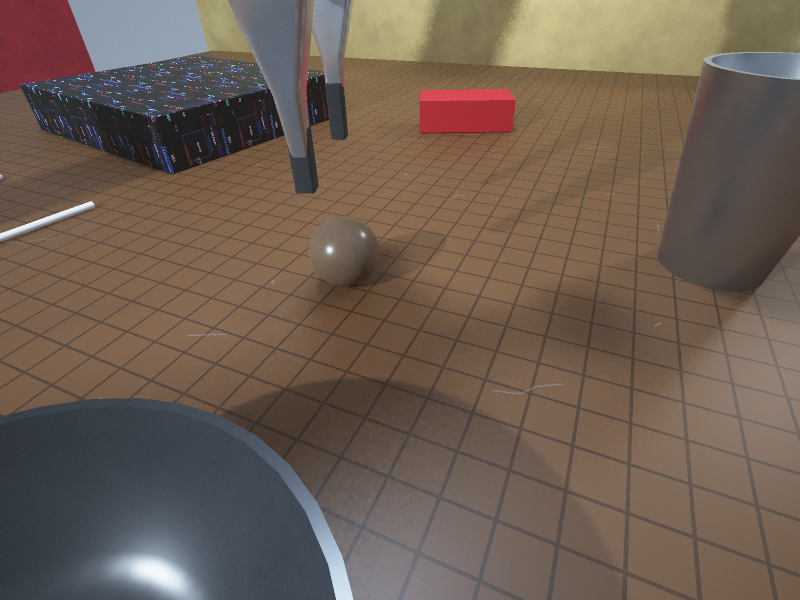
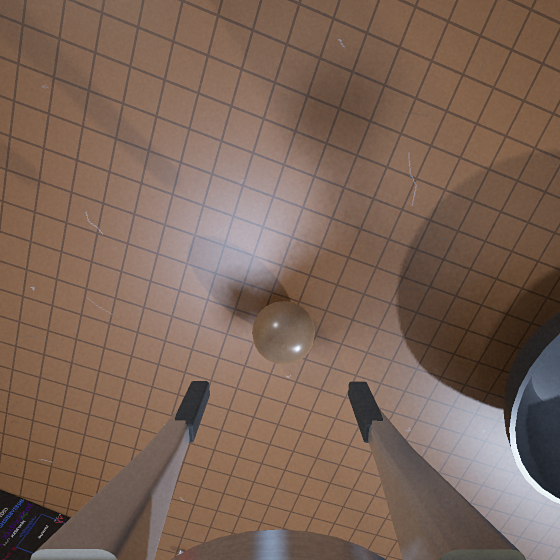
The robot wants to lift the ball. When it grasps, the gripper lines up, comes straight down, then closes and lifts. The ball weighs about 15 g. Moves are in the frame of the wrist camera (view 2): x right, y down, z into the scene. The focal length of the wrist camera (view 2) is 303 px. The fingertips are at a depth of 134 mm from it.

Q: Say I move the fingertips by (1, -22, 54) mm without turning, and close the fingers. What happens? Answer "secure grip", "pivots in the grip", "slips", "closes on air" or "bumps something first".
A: secure grip
